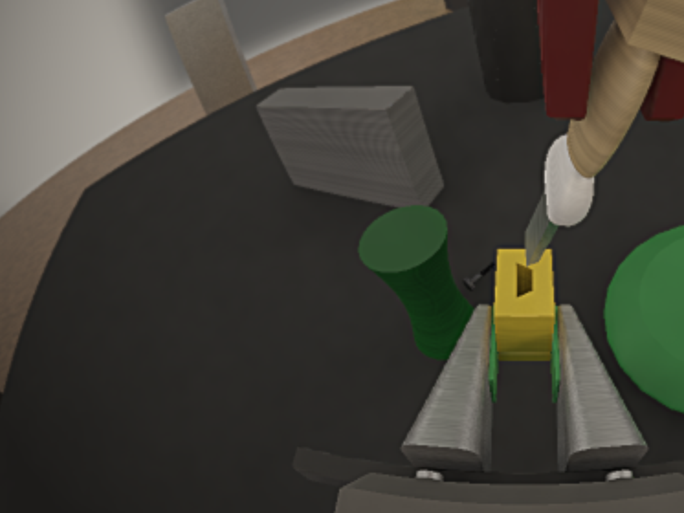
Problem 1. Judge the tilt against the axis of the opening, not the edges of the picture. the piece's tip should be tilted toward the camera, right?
yes
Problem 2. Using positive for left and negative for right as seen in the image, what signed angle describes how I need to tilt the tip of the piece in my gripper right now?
-15.6°
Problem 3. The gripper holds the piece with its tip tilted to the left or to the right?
The tip is tilted to the left.
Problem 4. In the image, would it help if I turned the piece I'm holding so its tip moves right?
Yes
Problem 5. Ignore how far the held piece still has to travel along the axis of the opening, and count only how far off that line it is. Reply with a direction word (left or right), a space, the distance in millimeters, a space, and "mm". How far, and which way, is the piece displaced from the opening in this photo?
right 1.6 mm
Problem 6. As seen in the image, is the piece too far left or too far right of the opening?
Too far right
